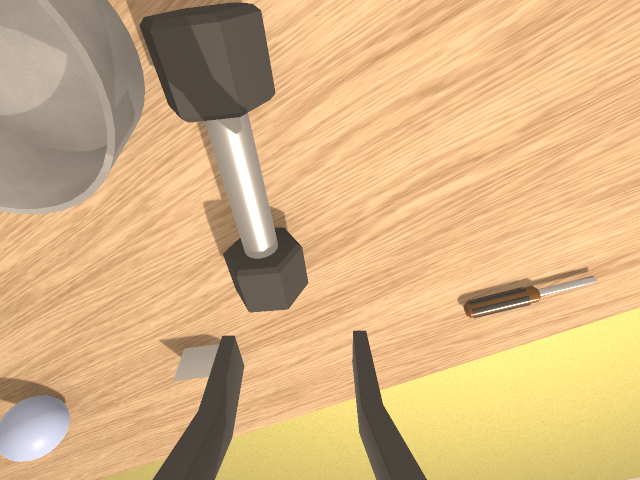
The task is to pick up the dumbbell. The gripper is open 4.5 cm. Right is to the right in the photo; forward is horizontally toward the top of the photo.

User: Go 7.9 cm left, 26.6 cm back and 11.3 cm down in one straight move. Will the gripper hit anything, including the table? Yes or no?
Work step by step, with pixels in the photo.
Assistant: Path of the gripper's tip: (296, 349) to (239, 401)
Height above the table: 13.6 cm to 2.3 cm
Nothing is in the way.
Answer: No
